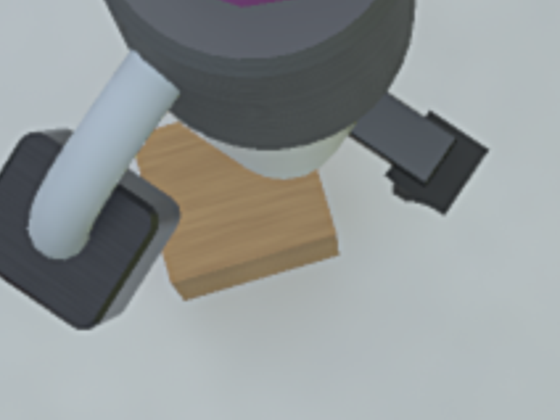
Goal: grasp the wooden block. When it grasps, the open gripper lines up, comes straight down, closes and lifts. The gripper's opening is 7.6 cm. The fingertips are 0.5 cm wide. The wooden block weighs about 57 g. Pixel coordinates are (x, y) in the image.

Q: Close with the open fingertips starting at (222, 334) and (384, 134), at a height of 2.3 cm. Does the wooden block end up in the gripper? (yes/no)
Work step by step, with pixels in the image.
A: Way in: clear.
The fingers overlap it by 2.1 cm from their tips.
They meet a corner or a slope.
That's too steep for friction to hold.
Answer: no
